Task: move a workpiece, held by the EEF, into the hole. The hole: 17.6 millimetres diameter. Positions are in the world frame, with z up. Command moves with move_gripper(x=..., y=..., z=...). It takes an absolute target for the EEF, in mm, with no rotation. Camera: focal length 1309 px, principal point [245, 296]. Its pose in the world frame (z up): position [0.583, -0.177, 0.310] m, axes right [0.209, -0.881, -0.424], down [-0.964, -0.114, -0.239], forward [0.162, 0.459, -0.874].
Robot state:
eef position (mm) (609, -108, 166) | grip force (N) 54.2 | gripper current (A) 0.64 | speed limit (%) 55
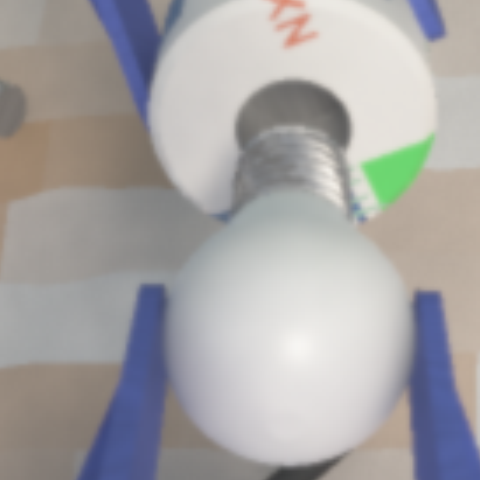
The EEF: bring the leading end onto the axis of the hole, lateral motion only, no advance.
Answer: move_gripper(x=609, y=-108, z=166)
